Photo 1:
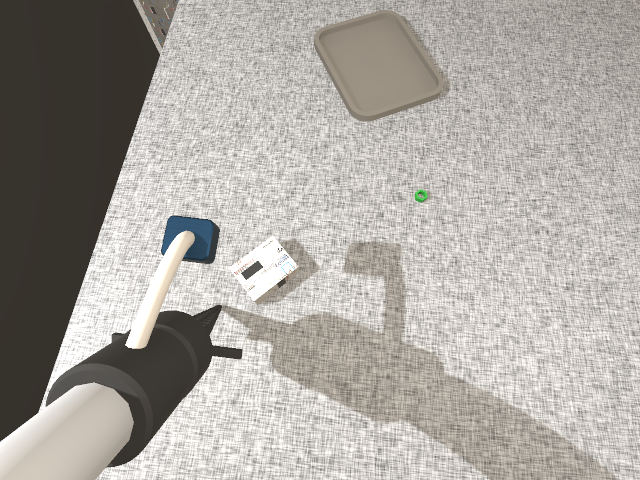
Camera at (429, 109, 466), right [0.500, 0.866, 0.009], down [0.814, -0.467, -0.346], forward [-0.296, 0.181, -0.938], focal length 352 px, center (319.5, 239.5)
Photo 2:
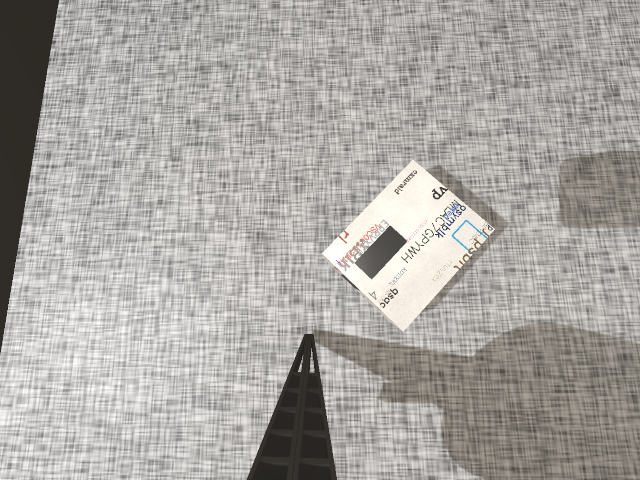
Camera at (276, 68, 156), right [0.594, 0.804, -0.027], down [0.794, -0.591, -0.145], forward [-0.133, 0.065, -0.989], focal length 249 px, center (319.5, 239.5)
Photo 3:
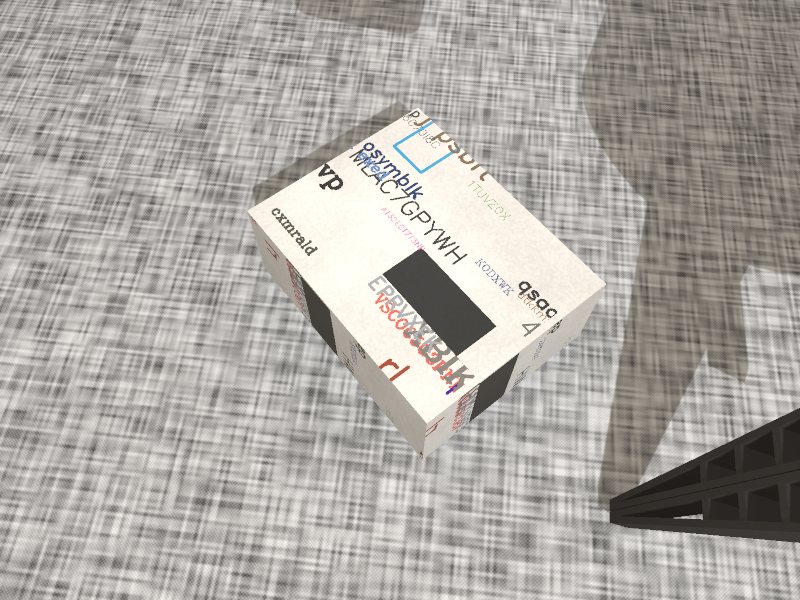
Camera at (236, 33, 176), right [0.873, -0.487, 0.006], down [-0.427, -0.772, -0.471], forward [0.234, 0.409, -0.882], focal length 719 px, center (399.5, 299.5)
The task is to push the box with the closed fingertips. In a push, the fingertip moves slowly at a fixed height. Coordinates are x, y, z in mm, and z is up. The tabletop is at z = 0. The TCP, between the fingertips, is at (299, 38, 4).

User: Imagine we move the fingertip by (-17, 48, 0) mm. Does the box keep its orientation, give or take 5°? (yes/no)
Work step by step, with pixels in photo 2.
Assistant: The push goes from (309, 337) to (356, 264).
In photo 2, it goes mostly up.
The center of mass is at (400, 244). Projected to the push's height, it's at (395, 246).
The push's line passes left of the center of mass.
Pushing up, left of the center of mass, turns it clockwise.
Answer: no
